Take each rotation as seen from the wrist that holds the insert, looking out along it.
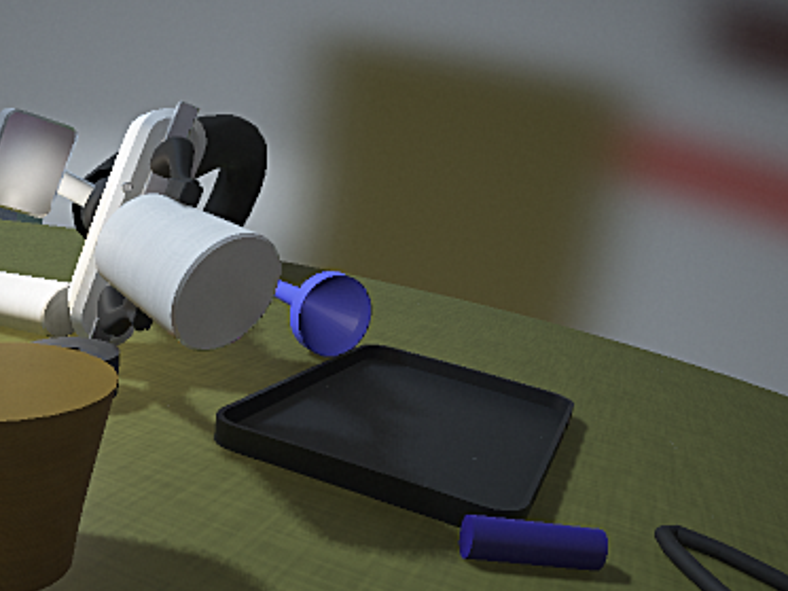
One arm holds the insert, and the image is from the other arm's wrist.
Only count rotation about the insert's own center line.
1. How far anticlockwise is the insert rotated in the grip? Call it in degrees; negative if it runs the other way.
21.9
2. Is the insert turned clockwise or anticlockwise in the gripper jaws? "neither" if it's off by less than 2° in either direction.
Anticlockwise
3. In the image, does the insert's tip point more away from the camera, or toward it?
Toward
